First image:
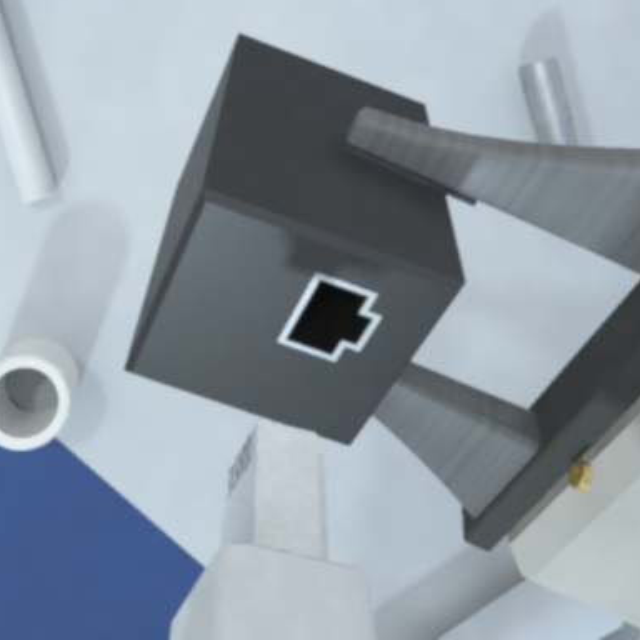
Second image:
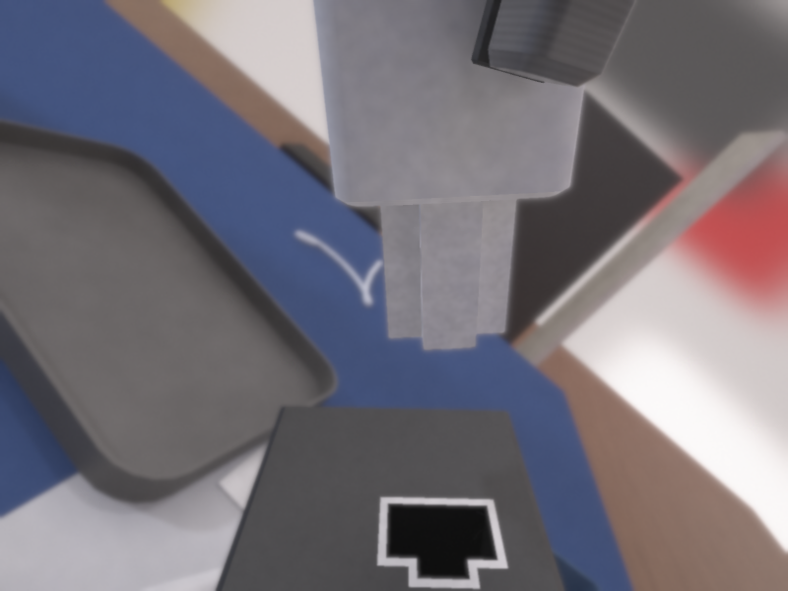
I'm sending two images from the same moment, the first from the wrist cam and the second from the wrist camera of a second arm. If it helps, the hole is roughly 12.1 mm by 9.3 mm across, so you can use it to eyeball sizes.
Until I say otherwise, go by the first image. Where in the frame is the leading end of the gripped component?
[268, 454]

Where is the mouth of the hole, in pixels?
[326, 318]

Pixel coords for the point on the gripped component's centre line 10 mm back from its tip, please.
[267, 544]

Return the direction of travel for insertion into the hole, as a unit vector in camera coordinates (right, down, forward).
[0.10, -0.51, 0.86]

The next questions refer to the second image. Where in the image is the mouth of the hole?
[439, 530]

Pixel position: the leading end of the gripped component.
[443, 319]

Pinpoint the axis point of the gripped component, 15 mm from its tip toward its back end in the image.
[444, 178]

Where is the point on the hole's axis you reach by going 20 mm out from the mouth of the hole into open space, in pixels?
[451, 387]

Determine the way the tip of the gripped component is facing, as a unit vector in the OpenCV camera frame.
[0.05, 0.87, 0.50]

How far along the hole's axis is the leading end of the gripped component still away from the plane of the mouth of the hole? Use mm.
23.9 mm

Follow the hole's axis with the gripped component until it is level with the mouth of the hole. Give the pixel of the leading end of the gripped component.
[431, 484]

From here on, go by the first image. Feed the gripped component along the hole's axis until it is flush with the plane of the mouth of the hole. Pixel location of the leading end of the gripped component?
[279, 305]

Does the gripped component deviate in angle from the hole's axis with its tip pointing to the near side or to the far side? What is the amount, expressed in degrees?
5° to the near side

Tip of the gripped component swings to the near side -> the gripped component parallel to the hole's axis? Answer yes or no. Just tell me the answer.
No

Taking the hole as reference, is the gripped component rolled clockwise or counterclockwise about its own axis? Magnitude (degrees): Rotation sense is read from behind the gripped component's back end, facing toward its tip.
2° counterclockwise

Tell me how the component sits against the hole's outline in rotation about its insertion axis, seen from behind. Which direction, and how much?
Counterclockwise, 2 degrees

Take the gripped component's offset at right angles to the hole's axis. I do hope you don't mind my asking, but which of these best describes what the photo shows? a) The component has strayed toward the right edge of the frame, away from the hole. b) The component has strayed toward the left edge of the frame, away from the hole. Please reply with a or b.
b

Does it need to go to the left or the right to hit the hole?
right

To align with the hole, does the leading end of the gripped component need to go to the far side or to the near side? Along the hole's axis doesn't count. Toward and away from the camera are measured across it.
Far side

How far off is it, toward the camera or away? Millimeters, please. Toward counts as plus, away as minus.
+1.9 mm
